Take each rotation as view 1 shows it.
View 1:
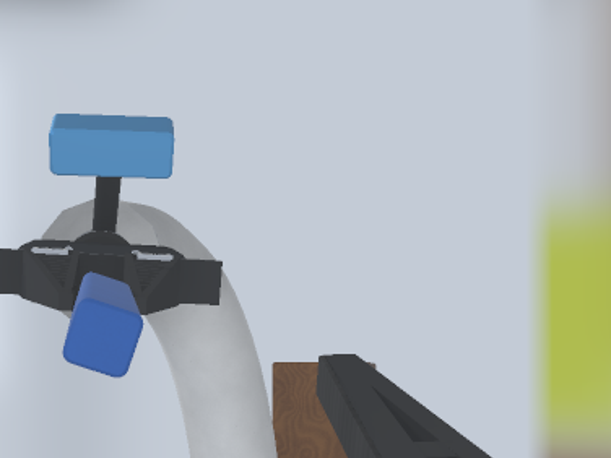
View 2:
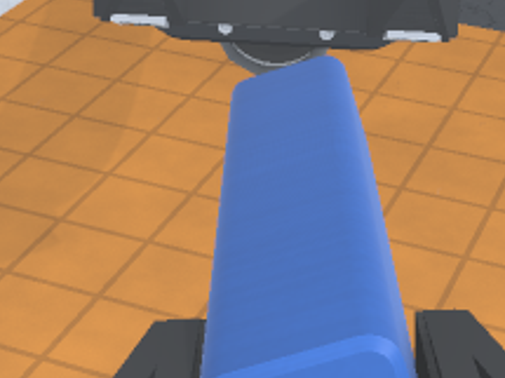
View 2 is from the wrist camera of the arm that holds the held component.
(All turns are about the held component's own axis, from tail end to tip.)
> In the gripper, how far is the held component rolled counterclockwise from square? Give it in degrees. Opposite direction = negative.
-15
